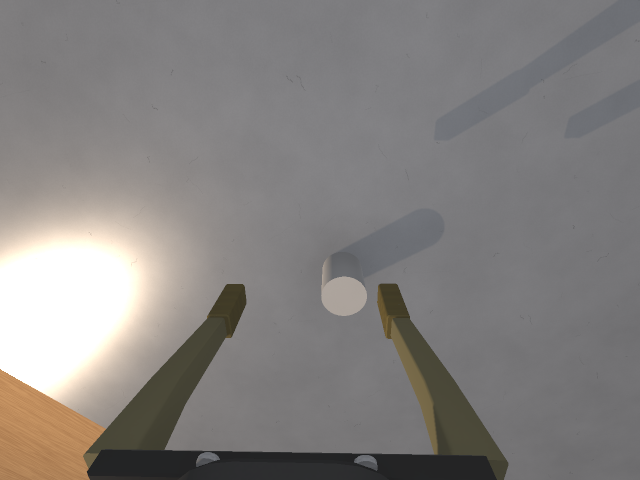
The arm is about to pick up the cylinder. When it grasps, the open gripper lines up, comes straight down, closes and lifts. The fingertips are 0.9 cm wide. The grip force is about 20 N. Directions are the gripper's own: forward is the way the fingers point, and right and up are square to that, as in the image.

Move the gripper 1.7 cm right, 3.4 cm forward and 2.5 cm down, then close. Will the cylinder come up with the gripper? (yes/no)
no

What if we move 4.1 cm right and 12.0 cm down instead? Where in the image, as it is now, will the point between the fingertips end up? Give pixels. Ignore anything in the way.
(381, 457)

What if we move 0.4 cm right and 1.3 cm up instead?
(317, 271)

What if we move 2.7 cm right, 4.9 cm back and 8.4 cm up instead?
(398, 106)
